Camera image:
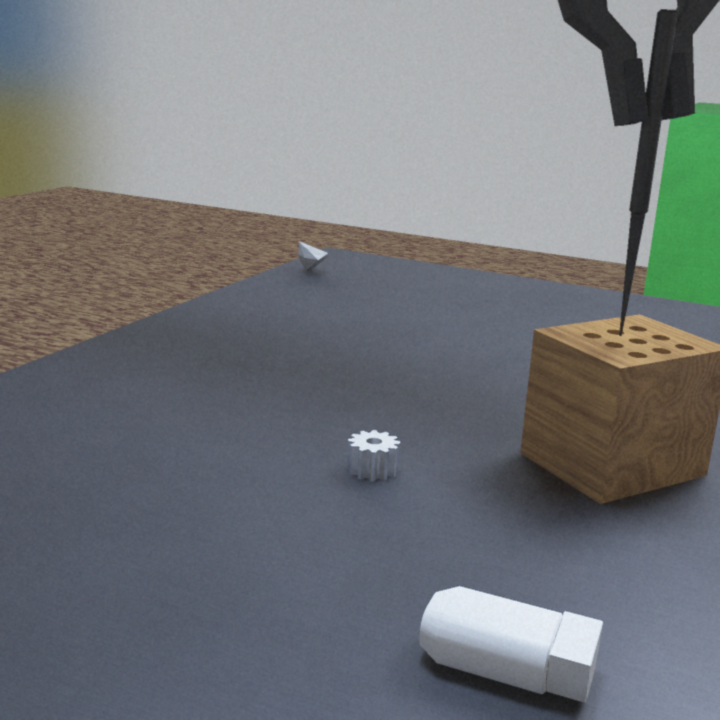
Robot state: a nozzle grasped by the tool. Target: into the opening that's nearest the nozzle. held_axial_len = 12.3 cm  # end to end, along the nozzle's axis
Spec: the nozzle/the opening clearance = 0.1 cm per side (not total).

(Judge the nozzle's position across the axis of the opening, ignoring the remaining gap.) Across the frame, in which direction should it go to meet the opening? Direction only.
left
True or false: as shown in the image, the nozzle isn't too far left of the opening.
True
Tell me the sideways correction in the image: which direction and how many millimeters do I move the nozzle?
Left, 1.8 mm
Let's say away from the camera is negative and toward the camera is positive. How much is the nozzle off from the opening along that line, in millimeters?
-2.1 mm
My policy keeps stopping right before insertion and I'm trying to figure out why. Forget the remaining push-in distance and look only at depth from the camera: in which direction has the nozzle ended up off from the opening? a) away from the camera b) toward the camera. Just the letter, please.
a
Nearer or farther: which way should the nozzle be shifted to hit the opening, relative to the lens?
Nearer
